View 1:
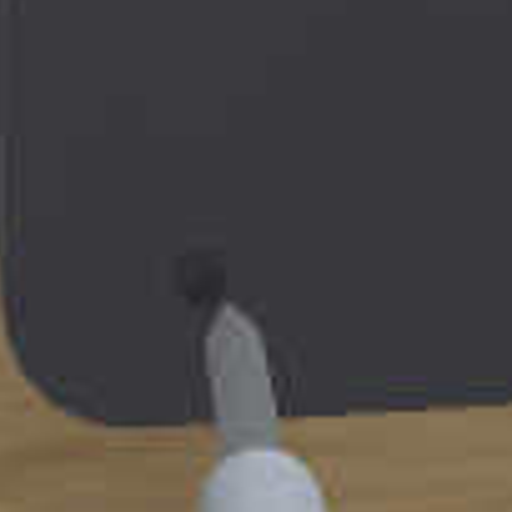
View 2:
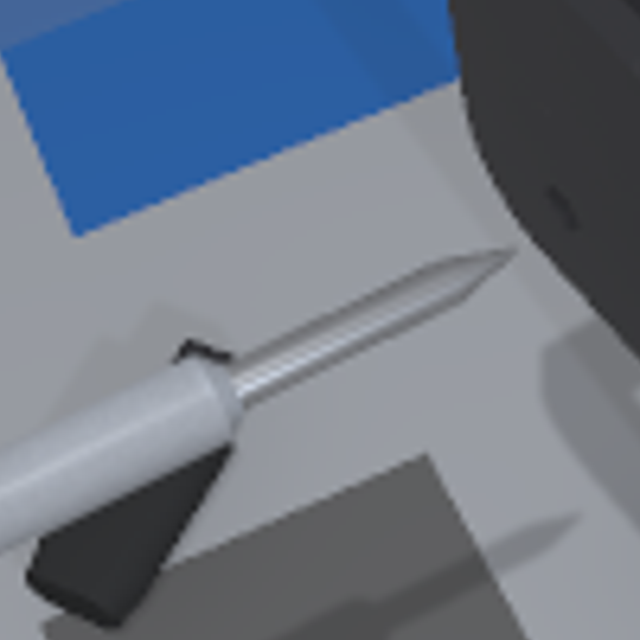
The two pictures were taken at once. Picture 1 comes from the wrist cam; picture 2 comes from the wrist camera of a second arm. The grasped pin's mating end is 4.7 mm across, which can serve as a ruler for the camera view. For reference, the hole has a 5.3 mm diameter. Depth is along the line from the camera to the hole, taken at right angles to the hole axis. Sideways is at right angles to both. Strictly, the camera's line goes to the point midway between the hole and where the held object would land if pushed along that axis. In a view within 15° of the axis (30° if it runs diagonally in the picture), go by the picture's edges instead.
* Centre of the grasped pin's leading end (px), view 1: (227, 306)
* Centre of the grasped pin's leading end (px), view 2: (514, 250)
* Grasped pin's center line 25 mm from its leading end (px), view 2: (282, 363)
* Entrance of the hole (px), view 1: (199, 278)
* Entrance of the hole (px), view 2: (562, 209)
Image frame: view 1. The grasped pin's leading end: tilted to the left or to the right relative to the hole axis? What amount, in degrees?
7° right
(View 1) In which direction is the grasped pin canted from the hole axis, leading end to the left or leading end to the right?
Right
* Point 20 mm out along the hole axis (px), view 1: (245, 385)
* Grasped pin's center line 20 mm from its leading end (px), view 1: (247, 424)
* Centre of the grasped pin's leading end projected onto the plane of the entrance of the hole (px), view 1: (213, 274)
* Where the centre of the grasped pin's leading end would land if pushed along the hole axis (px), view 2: (570, 216)
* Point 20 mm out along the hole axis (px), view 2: (392, 314)
